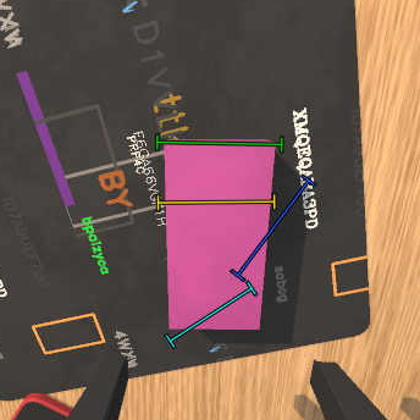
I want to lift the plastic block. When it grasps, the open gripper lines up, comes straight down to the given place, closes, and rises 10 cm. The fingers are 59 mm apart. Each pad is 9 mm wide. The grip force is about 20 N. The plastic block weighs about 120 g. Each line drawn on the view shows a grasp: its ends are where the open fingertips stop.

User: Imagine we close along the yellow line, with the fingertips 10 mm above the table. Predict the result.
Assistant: It's held firmly, and lifts cleanly.
